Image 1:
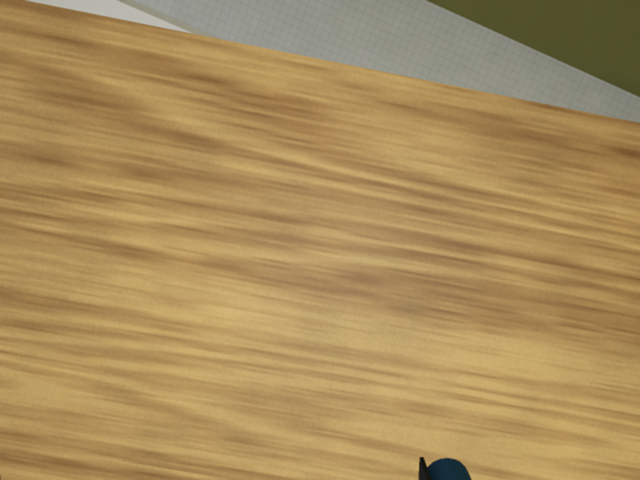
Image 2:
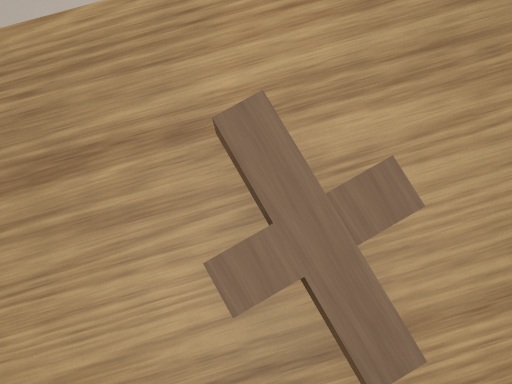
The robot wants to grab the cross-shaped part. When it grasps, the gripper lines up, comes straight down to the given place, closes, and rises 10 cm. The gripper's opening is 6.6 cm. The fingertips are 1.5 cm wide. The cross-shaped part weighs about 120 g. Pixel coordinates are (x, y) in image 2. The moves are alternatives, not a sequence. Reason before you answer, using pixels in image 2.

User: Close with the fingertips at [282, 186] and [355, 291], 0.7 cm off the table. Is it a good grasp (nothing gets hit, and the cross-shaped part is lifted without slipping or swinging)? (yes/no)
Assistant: Way in: a finger hits the cross-shaped part at [271, 184].
Answer: no

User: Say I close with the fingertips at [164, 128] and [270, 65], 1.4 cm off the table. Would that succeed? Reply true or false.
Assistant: Way in: clear.
Between the pads: nothing. They close 0.6 cm to the side of it.
Answer: false
